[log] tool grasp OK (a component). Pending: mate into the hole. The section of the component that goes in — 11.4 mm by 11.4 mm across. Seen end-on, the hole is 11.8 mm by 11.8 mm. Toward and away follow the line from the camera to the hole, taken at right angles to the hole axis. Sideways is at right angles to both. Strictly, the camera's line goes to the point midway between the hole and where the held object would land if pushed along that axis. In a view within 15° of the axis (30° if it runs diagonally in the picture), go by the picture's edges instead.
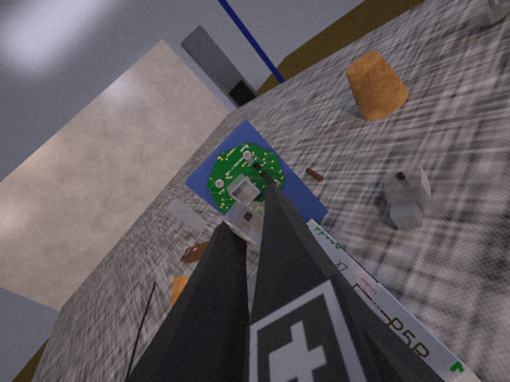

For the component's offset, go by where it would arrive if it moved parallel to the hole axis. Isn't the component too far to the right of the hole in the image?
No

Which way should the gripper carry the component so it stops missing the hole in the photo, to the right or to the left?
It should carry it to the right.

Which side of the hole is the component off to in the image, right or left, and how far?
Left, 11.6 mm

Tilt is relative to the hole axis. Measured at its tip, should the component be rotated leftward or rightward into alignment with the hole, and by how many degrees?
Rightward, 19°

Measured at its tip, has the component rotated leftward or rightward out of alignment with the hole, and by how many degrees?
Leftward, 19°

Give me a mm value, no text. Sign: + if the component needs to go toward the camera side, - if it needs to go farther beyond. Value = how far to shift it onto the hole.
3.0

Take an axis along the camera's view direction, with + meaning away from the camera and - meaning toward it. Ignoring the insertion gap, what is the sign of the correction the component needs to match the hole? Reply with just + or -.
-
